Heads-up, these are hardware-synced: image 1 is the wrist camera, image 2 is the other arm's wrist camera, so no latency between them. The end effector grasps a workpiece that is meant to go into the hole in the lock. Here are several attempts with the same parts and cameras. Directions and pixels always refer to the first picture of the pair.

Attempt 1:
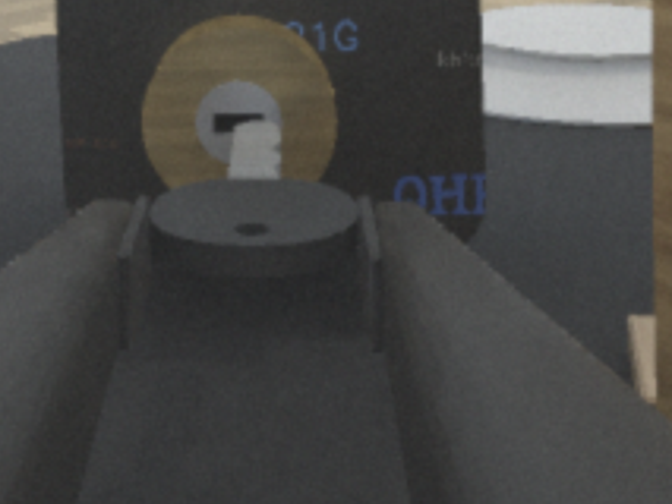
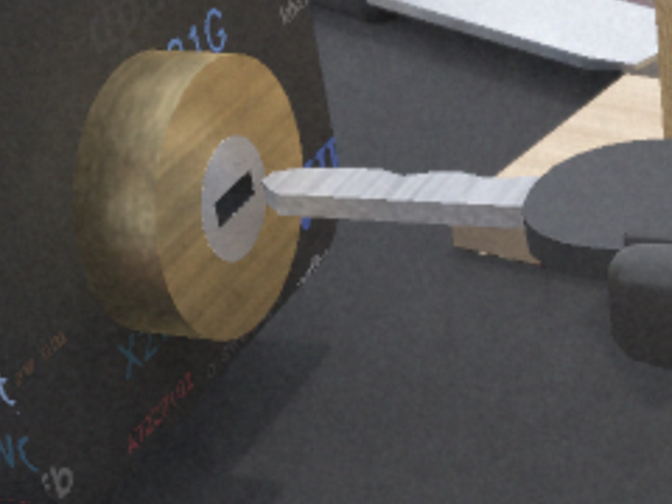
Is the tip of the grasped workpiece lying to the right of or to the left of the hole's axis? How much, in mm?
3 mm right
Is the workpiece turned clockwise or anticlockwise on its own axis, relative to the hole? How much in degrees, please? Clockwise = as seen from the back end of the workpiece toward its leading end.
1° clockwise
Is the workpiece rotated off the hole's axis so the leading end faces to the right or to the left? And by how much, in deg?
0°
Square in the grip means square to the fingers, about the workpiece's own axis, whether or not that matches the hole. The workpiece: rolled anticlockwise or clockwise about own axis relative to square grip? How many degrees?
0°
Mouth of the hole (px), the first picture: (238, 123)
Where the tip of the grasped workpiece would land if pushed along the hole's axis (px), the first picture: (261, 124)
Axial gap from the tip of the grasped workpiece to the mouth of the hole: 2 mm

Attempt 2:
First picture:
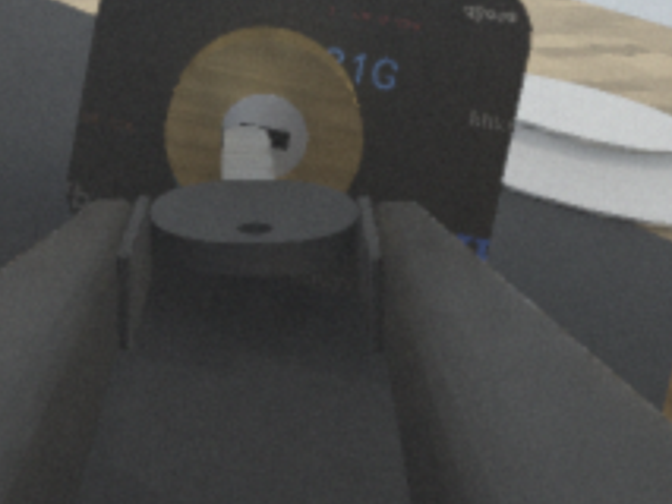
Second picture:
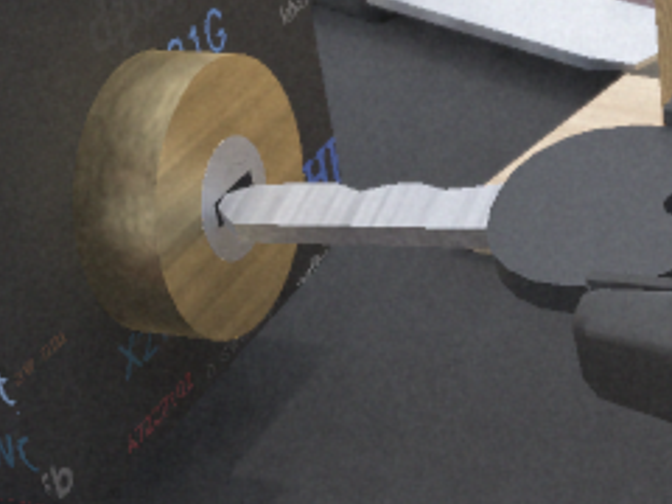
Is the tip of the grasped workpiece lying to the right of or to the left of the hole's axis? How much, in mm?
2 mm left
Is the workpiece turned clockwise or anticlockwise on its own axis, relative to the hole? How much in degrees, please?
12° anticlockwise
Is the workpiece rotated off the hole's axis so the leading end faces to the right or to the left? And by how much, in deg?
2° left
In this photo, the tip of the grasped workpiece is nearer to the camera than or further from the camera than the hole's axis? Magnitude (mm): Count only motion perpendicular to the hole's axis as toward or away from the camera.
0 mm
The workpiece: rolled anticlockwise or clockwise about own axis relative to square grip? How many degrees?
0°
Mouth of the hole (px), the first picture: (263, 136)
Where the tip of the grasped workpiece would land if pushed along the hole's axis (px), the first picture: (247, 133)
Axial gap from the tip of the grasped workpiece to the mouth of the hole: 0 mm

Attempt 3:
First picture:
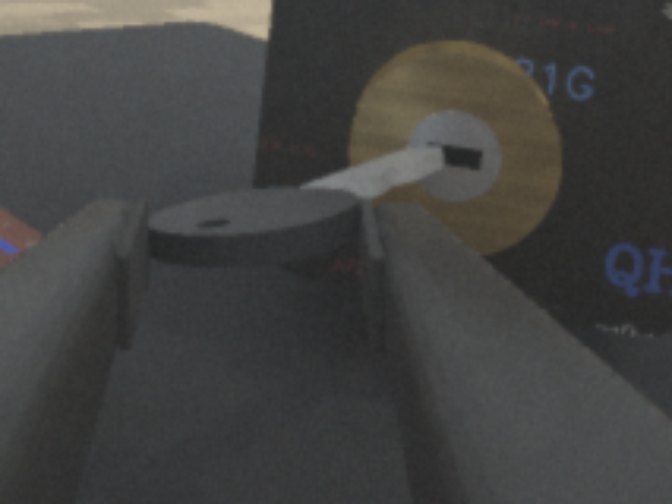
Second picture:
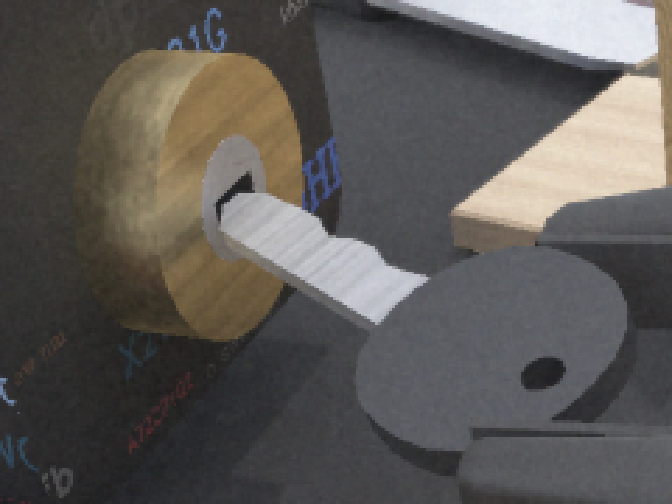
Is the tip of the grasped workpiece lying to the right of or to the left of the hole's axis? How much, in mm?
3 mm left
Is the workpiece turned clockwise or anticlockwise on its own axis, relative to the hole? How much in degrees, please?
16° anticlockwise
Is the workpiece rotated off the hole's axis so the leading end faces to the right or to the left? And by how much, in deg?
29° right
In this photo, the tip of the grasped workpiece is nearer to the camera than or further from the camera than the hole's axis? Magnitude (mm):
1 mm nearer
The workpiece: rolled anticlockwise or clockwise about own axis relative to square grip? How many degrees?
8° anticlockwise
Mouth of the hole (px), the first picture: (453, 156)
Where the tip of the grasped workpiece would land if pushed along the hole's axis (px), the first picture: (435, 151)
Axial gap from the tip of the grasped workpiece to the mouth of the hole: 2 mm
